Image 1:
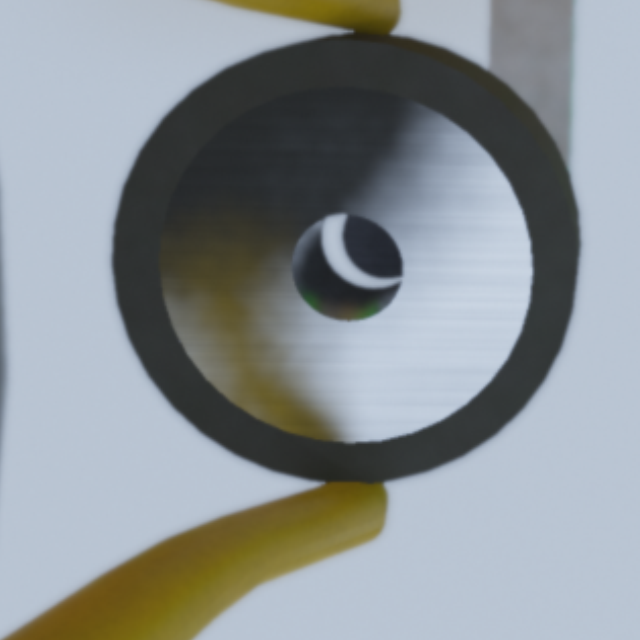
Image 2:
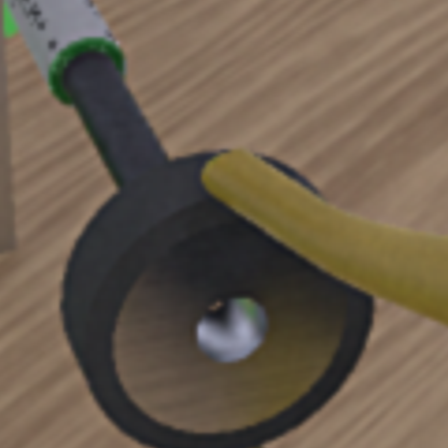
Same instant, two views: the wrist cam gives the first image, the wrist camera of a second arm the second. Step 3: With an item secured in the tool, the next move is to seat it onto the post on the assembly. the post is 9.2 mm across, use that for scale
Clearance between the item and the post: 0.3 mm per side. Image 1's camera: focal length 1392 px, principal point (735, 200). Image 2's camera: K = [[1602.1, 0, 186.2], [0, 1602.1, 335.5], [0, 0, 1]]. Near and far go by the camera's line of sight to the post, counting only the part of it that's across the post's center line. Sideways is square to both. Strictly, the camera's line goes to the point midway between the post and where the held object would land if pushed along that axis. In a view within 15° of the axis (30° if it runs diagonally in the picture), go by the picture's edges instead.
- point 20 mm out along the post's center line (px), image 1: (341, 243)
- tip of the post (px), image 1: (386, 235)
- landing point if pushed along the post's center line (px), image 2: (183, 249)
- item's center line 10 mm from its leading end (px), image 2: (225, 318)
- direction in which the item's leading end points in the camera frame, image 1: [-0.08, -0.17, 0.98]
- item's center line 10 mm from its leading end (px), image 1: (354, 260)
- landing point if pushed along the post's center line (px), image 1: (388, 236)
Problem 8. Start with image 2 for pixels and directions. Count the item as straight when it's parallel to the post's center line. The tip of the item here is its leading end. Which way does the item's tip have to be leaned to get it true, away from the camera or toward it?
Toward
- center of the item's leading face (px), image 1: (373, 238)
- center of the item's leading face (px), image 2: (202, 282)
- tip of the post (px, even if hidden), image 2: (185, 249)
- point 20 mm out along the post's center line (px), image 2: (235, 339)
